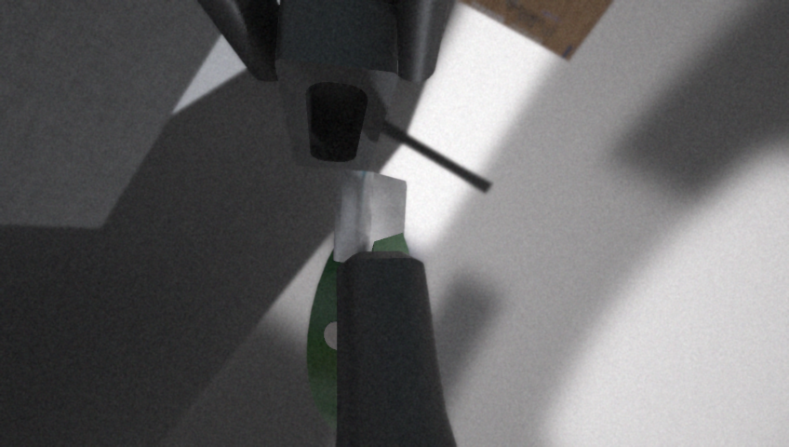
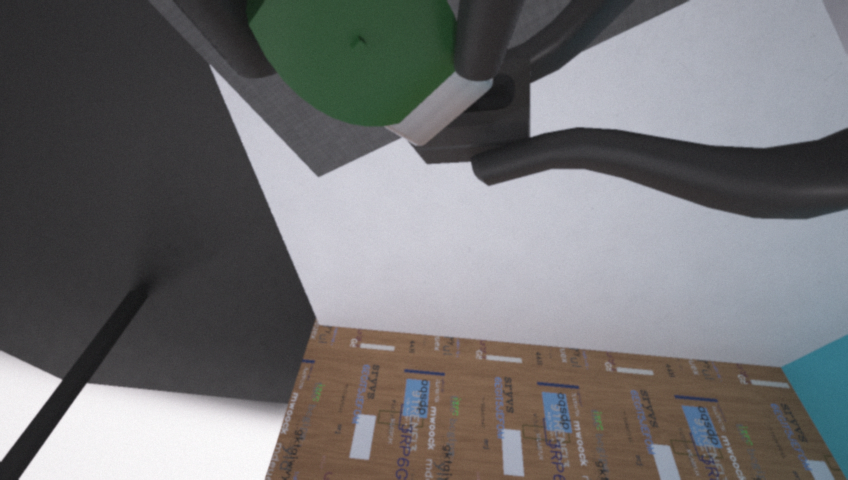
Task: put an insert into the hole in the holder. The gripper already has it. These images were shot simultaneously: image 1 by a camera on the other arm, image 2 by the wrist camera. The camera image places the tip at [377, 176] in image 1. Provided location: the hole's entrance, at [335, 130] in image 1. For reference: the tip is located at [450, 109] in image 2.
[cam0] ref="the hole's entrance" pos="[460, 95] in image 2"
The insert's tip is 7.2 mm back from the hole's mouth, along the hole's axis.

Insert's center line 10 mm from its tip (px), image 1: [374, 238]
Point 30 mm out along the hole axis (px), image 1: [330, 327]
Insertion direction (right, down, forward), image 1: [-0.02, -0.97, 0.24]
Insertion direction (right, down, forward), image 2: [0.29, 0.14, 0.95]
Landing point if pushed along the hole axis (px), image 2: [457, 125]
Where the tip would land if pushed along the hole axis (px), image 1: [377, 135]
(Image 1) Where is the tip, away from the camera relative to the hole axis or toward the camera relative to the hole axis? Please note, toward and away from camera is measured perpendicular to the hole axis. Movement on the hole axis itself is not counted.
Away
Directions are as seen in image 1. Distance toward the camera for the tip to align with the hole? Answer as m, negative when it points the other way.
0.0011
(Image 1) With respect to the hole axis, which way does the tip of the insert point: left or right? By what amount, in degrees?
Right, 2°
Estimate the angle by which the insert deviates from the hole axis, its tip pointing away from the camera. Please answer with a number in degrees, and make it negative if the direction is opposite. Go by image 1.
-19
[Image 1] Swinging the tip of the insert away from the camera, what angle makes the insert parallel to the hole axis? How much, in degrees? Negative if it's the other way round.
19
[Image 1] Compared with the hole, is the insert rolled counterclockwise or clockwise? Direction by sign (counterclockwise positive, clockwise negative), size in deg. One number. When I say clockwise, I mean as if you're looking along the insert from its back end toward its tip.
29
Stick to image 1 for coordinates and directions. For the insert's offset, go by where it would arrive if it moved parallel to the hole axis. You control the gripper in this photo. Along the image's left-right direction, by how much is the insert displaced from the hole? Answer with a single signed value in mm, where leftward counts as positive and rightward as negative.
-6.8 mm
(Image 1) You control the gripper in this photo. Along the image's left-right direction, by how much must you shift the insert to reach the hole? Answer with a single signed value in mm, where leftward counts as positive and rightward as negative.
+6.8 mm
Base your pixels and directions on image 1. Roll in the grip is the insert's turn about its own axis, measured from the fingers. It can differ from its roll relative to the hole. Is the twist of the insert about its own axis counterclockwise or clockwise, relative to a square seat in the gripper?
Counterclockwise
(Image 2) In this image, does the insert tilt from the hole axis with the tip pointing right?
Yes
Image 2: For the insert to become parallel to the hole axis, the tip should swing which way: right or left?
Left
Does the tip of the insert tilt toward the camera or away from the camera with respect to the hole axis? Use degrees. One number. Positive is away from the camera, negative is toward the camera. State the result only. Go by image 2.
-8
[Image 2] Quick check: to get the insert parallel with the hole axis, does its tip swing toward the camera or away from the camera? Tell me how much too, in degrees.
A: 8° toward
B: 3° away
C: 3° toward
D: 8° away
D
